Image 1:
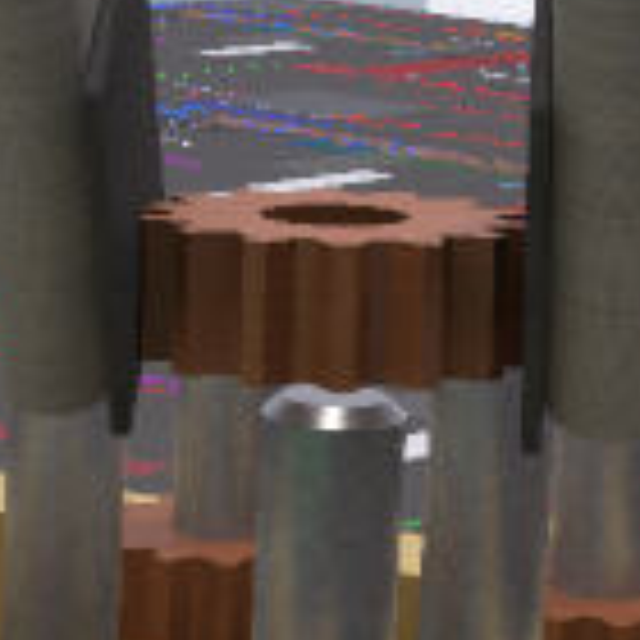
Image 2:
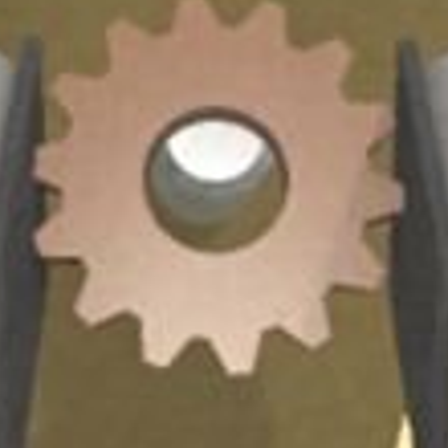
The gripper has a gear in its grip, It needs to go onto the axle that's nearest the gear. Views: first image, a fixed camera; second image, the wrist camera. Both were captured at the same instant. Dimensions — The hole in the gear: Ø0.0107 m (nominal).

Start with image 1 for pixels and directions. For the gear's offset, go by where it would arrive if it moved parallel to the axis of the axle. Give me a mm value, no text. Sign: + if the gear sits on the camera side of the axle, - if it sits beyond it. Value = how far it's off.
5.2
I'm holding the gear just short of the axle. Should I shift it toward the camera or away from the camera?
I should shift it away from the camera.
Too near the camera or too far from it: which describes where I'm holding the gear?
Too near the camera.
